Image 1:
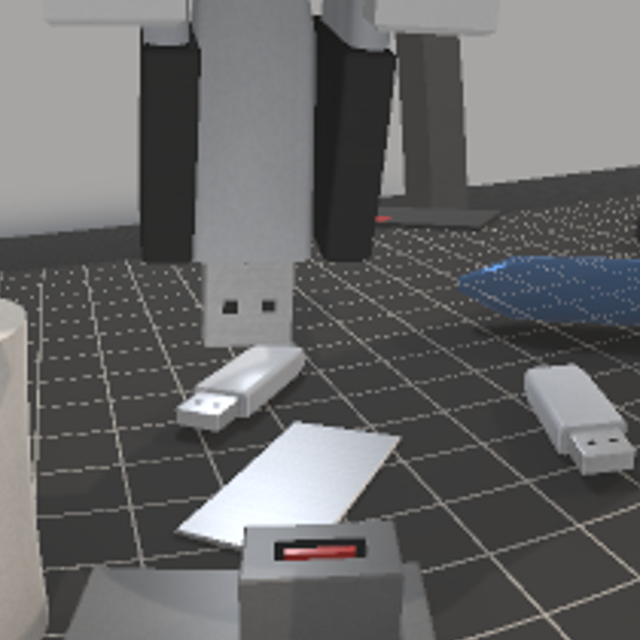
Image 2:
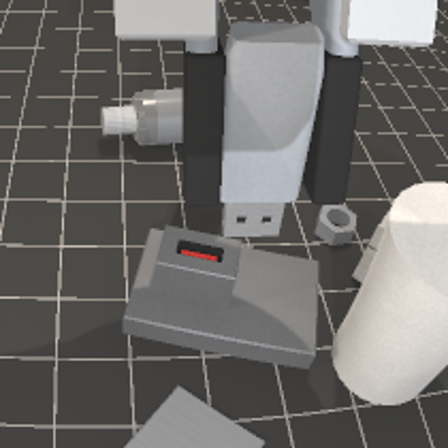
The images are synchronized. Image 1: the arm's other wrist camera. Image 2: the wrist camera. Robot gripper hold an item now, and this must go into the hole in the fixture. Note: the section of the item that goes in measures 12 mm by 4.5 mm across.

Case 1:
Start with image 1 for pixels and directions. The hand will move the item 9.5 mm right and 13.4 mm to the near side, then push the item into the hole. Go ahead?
No. Swing the item's back end 5° left and 2° to the near side, pivoting on its tip. Twist it 11° clockwise, as seen from its back end. Then make that move, and slide it straight in.
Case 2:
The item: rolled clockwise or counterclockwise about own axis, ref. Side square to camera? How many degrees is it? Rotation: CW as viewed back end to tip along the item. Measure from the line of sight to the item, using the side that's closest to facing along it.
9° counterclockwise
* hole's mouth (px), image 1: [320, 549]
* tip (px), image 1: [245, 342]
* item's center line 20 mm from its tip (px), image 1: [249, 199]
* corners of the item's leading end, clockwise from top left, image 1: [201, 338], [284, 336], [291, 345], [204, 347]
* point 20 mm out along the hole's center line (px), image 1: [320, 417]
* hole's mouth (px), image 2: [200, 250]
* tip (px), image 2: [250, 229]
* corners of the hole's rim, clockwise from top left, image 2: [178, 239], [224, 248], [222, 262], [175, 253]
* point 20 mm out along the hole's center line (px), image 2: [210, 198]
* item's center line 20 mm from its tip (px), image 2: [260, 161]
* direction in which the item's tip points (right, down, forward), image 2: [0.00, 0.75, 0.66]
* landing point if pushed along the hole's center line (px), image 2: [230, 297]
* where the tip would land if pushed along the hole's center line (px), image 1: [252, 502]
